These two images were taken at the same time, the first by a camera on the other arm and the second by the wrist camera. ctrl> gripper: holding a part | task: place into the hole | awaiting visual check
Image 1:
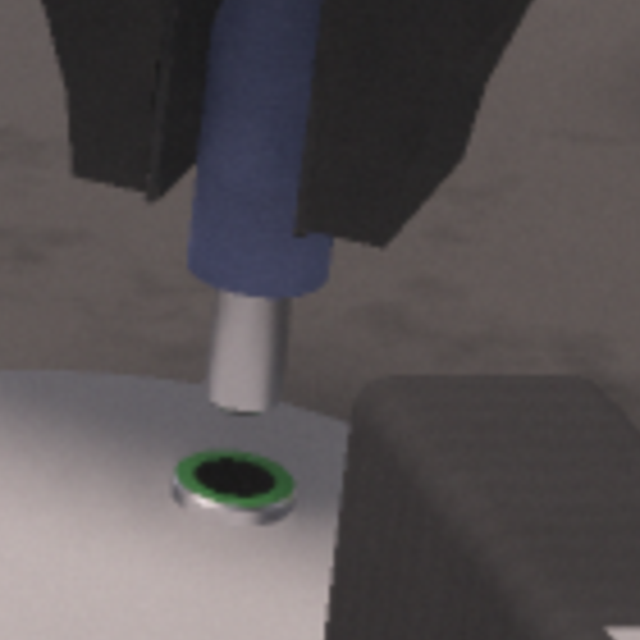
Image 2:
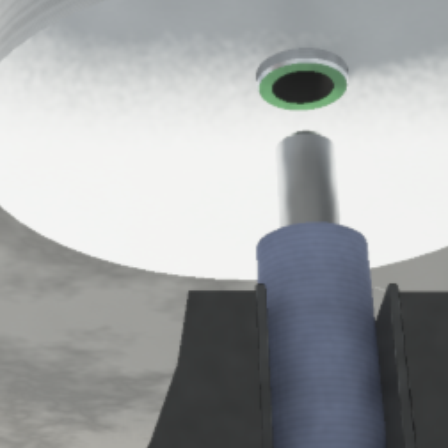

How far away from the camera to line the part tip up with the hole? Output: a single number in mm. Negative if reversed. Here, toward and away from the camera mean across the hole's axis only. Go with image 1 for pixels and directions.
0

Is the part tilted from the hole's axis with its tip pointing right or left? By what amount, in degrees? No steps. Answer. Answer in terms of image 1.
0°
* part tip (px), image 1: (241, 403)
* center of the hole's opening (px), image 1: (234, 478)
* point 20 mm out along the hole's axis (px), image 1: (263, 232)
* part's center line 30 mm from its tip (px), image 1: (286, 21)
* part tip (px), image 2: (304, 140)
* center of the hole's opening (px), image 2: (302, 87)
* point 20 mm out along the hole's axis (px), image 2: (315, 277)
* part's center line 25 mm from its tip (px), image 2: (321, 399)
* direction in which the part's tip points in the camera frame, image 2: [0.01, -0.85, 0.53]
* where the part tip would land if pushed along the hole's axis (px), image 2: (300, 86)
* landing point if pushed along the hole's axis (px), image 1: (232, 476)
